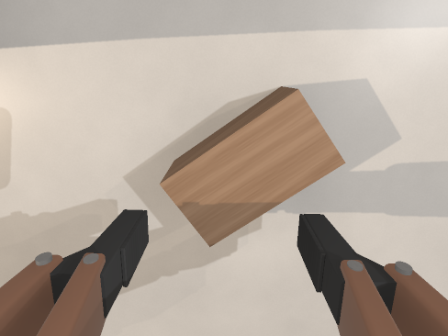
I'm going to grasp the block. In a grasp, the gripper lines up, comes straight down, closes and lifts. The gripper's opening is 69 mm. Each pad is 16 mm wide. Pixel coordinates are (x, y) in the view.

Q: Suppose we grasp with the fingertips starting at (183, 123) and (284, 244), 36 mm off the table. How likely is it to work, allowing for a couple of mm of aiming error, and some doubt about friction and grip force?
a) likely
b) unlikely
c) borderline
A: b
